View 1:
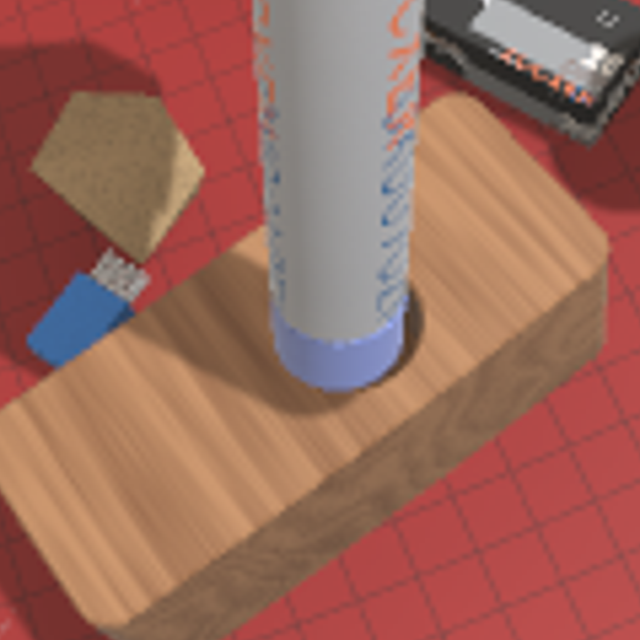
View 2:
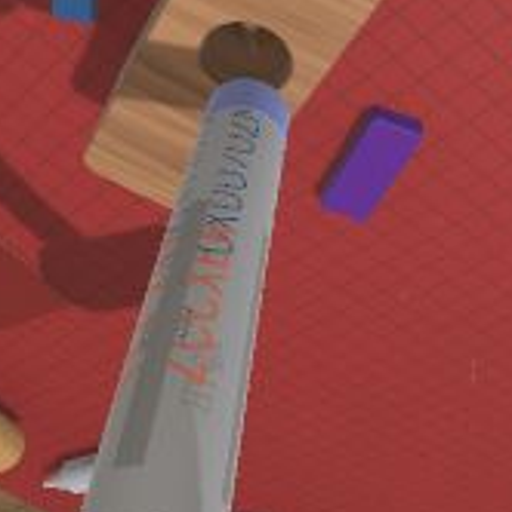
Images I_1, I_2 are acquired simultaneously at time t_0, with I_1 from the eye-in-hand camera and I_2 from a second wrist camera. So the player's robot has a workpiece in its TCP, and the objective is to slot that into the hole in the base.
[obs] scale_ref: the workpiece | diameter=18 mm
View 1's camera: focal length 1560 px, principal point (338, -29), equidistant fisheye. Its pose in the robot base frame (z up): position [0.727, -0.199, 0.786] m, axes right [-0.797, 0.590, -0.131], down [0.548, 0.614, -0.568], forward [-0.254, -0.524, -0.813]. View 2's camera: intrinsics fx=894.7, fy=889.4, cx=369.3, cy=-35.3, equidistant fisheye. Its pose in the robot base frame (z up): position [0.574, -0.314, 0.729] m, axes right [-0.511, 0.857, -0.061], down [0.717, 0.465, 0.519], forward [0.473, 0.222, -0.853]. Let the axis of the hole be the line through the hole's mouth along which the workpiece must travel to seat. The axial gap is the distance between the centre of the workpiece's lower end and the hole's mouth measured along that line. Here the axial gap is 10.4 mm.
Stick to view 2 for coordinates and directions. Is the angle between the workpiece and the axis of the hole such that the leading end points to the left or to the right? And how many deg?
0 degrees

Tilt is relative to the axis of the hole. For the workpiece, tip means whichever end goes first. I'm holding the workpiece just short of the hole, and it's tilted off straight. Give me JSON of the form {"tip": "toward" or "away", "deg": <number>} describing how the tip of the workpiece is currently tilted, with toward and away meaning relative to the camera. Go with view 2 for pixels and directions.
{"tip": "away", "deg": 12}

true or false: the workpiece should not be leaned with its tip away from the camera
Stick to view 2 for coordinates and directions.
true

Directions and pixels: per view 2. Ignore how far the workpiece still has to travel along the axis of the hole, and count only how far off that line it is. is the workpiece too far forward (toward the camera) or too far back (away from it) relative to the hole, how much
too far back, 5.2 mm

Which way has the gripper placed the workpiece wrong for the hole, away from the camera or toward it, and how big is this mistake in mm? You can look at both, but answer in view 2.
Away from the camera, 5.2 mm.

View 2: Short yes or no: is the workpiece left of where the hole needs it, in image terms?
No

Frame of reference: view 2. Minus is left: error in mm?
3.7 mm
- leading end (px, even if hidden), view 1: (338, 337)
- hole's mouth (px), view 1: (349, 322)
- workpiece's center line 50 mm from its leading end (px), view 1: (338, 113)
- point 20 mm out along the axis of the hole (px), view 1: (331, 267)
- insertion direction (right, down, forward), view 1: [0.13, 0.57, 0.81]
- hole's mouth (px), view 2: (244, 61)
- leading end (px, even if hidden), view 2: (248, 112)
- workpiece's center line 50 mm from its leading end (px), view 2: (214, 256)
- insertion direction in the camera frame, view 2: [0.06, -0.52, 0.85]
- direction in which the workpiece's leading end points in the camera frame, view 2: [0.00, -0.34, 0.94]
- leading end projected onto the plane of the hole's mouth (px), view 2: (256, 83)
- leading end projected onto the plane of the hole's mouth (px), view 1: (347, 362)

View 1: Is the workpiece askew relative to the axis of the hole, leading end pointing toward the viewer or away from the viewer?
toward

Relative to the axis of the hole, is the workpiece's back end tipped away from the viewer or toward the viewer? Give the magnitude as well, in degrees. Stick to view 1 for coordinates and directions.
away, 6 degrees
